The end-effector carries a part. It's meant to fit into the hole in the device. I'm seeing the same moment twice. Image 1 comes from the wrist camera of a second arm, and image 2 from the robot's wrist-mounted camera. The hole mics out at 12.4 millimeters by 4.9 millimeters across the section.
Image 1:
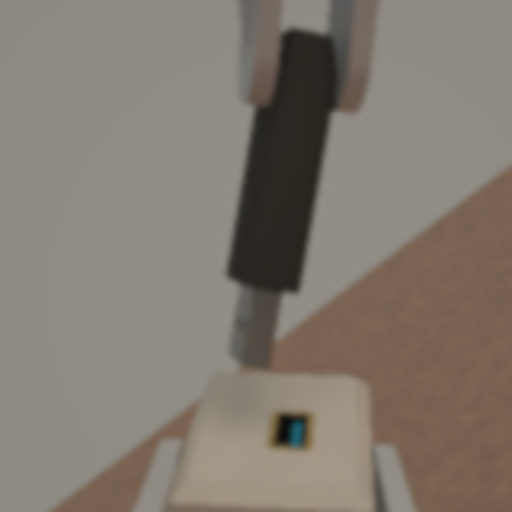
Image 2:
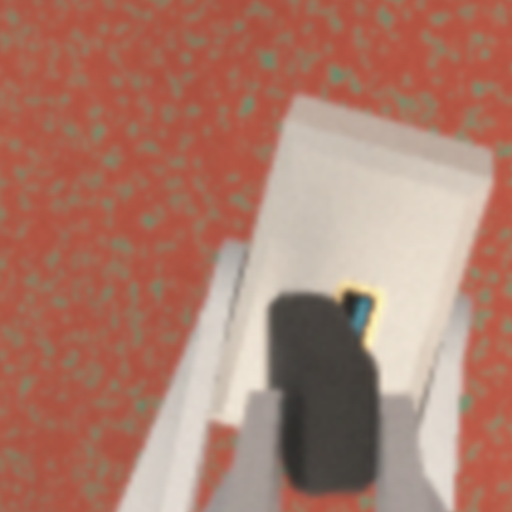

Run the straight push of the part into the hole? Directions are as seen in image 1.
Not yet. Swing the part's tail end 9° left and 14° towards the camera, pivoting on its tip. Twist it 15° clockwise, as seen from its tail end. Shift the part 7 mm right and 2 mm towards the camera. Then slide it straight in.
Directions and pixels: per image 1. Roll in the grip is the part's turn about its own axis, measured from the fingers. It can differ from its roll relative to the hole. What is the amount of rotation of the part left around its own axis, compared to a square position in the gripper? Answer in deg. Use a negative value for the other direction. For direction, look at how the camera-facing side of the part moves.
-1
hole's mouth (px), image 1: [291, 430]
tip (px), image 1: [247, 362]
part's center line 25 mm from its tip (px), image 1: [276, 202]
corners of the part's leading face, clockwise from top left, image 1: [227, 354], [254, 358], [269, 371], [240, 367]
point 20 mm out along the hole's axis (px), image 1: [294, 307]
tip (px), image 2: [295, 335]
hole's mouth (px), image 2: [349, 331]
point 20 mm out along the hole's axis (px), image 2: [337, 393]
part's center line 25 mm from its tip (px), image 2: [314, 379]
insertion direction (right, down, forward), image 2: [0.08, -0.33, 0.94]
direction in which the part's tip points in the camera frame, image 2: [-0.13, -0.14, 0.98]
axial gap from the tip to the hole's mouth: 10 mm
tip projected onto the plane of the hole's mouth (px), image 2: [303, 306]
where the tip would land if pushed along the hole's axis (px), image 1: [246, 423]
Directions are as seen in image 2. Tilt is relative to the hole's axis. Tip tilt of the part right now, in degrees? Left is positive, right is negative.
+9°
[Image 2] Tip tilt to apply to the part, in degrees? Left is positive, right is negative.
-9°
